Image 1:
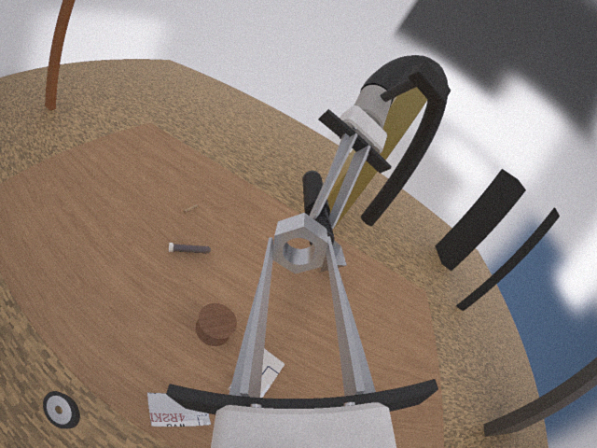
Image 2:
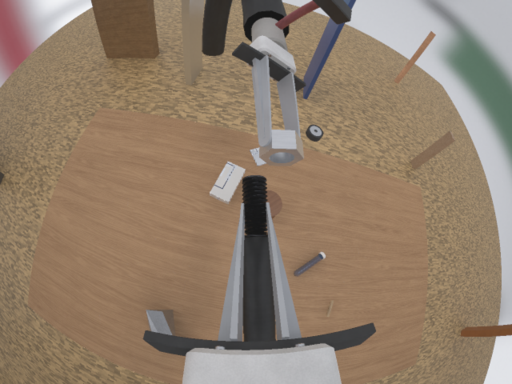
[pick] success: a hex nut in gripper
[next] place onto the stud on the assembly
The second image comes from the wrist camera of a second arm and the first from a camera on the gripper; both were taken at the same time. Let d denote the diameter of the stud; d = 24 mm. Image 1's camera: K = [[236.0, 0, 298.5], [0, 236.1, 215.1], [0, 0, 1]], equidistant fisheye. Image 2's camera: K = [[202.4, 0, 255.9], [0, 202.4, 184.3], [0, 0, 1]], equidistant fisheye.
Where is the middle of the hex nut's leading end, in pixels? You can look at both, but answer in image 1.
(300, 236)
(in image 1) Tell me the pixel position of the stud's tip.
(322, 241)
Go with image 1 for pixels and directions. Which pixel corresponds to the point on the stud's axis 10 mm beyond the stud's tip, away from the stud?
(323, 247)
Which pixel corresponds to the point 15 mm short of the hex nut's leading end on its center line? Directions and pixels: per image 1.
(299, 247)
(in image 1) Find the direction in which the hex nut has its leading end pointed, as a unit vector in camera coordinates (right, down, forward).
[0.04, -0.47, 0.88]
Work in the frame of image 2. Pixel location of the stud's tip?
(254, 178)
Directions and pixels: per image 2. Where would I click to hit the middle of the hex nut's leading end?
(281, 158)
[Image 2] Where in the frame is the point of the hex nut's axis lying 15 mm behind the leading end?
(281, 144)
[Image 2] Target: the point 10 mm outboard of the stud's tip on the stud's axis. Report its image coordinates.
(254, 169)
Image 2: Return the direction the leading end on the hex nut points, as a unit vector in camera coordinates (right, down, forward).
[-0.02, 0.95, -0.32]
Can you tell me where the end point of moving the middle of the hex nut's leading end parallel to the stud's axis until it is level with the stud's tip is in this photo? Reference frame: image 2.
(283, 177)
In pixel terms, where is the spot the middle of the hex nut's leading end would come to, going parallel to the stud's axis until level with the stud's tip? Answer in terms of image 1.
(300, 223)
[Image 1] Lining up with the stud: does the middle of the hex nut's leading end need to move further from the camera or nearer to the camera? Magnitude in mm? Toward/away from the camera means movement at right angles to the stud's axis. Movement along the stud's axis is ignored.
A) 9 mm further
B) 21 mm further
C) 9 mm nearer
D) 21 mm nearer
B
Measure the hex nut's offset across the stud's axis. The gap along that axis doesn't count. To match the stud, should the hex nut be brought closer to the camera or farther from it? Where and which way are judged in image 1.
Farther
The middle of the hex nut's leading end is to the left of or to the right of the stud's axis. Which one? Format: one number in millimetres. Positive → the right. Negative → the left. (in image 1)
-18
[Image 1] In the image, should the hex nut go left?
No
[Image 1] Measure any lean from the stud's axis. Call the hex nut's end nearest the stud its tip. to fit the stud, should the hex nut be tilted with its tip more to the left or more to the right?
left
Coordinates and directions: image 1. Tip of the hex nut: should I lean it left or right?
Left.
